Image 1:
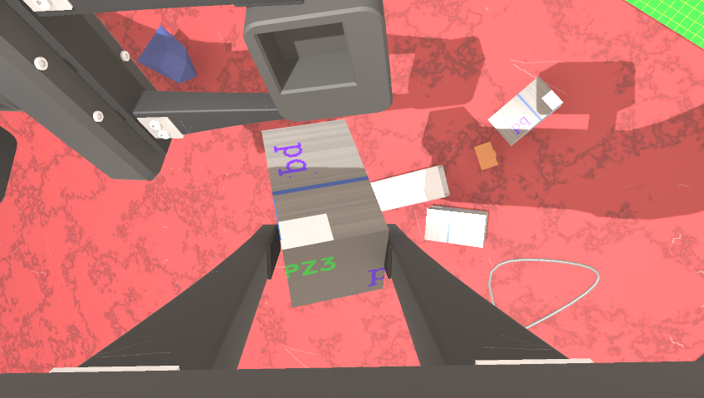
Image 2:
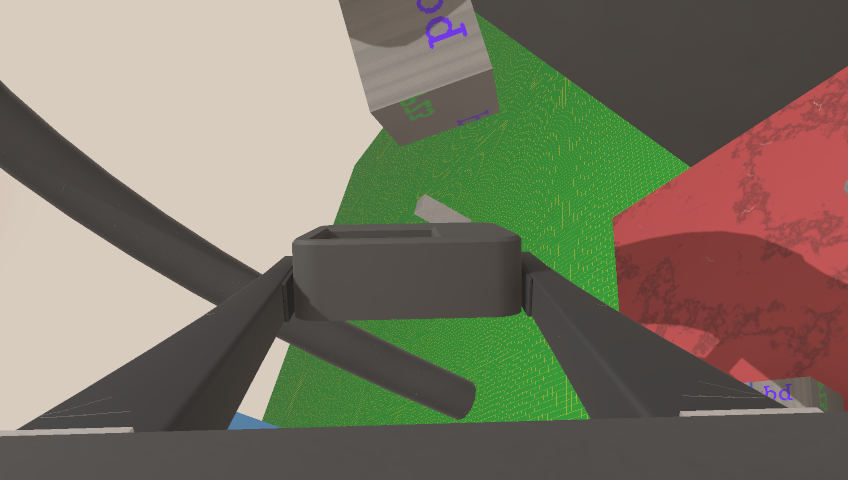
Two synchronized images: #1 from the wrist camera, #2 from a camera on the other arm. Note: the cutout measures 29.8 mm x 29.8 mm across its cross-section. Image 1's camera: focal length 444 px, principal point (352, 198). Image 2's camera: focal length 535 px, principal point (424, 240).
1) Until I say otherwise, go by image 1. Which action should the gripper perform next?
Swing the gripped peg's back end 11° to the left and 18° further from the camera, pivoting on its tip. Twist it 11° anticlockwise, as seen from its back end. Move the gripped peg 0.0174 m nearer to the camera. Then guide it straight in.

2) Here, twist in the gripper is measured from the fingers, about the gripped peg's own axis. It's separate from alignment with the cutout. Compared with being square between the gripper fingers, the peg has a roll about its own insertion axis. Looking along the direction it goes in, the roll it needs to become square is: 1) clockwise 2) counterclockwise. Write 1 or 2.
1

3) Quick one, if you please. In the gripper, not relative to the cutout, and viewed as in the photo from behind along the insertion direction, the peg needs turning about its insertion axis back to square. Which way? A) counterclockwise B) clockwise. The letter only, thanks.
B

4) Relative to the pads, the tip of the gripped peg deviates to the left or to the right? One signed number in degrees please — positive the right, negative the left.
-12
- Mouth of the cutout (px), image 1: (309, 61)
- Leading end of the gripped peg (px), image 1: (306, 156)
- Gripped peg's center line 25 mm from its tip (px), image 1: (319, 203)
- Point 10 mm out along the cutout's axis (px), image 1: (308, 82)
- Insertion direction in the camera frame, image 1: [-0.02, -0.89, 0.45]
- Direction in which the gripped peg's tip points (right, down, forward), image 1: [-0.24, -0.70, 0.67]
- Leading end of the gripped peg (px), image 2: (440, 112)
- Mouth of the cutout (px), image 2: (378, 231)
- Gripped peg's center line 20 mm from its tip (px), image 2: (419, 42)
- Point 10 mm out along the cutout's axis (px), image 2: (377, 194)
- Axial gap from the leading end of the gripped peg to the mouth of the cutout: 0.0307 m
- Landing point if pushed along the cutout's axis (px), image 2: (442, 232)
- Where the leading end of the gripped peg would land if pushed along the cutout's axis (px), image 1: (308, 92)

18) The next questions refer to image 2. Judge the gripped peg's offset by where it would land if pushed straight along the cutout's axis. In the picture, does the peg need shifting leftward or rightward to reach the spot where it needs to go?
It needs shifting leftward.

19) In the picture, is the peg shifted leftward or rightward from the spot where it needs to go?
It's shifted rightward.

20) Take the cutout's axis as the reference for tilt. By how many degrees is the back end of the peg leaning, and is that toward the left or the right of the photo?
15°, toward the left.
